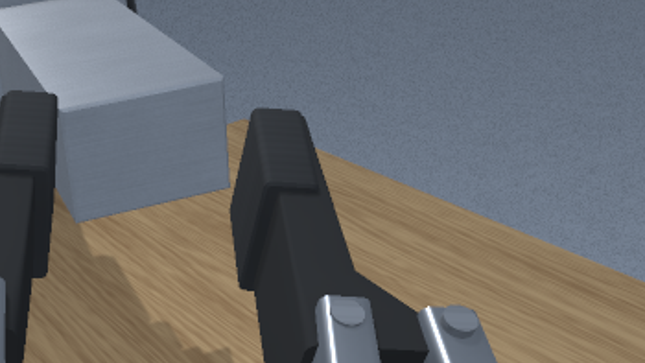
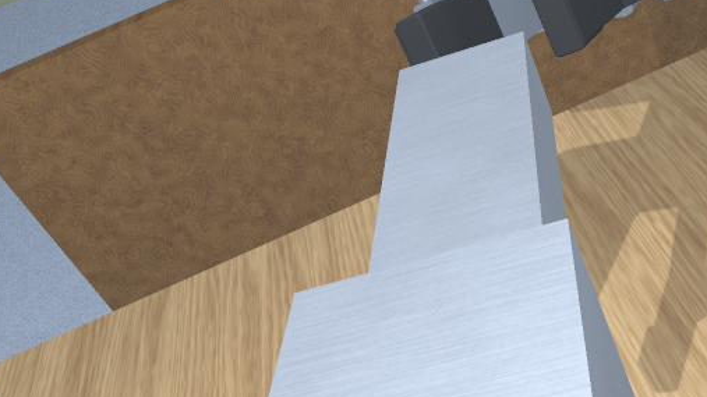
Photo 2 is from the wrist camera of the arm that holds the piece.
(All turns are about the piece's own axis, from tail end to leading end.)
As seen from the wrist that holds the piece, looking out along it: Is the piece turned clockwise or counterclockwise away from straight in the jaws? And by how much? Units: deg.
counterclockwise, 20°
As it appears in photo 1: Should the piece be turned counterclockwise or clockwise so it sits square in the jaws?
counterclockwise
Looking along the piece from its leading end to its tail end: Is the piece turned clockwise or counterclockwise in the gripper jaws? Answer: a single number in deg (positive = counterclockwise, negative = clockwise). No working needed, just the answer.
-20
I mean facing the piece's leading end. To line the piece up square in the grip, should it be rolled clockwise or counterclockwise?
counterclockwise
